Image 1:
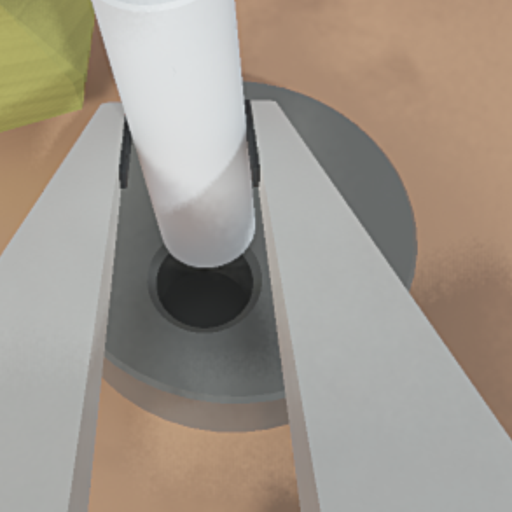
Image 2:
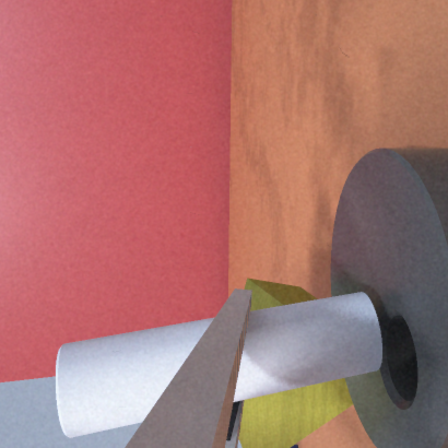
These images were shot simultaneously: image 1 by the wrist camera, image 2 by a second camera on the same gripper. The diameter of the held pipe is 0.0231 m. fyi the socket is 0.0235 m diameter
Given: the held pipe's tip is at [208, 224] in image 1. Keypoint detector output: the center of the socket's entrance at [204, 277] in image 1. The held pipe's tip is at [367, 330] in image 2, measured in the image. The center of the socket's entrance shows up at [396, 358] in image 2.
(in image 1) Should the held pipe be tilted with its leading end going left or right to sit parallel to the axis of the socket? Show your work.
Leading end at [208, 224]
50 mm back along its center line: [182, 92]
If it were straight, that would be at [207, 90]
The difference has a component of 25.3 px left
At about 5.22 px/mm, that's 25.3 / 5.22 = 4.8 mm
Its rear end leans asin(4.8 / 50) = 6° that way, so its leading end points right
Answer: left
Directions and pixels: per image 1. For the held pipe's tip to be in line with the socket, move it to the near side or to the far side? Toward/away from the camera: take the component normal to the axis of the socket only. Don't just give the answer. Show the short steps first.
Image 1: leading end at [208, 224], socket at [204, 277]
Image 2: leading end at [367, 330], socket at [396, 358]
Let g be the gap along the axis, d the offset away from image 1's camera, and s the offset to the right in image 1
s ≈ 0.9 mm
In image 1 it looks 12.7 mm out along the axis: 0.45 g + 0.89 d = 12.7
In image 2 it looks 7.1 mm out along the axis: 0.92 g + 0.29 d - 0.26 s = 7.1
Solving: g = 4.1 mm, d = 12.2 mm
Answer: near side
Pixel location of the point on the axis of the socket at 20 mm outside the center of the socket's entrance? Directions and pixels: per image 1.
[204, 235]
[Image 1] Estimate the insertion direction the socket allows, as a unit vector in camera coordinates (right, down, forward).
[0.00, 0.63, 0.78]
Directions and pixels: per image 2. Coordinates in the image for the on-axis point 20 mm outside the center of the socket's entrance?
[328, 366]
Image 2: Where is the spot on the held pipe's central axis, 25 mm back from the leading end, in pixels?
[285, 347]
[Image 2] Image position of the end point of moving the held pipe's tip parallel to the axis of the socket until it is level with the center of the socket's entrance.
[380, 329]
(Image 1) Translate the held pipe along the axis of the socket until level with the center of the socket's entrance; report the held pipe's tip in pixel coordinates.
[208, 233]
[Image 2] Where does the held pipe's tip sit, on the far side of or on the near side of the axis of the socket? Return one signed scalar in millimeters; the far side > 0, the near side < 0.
8.7
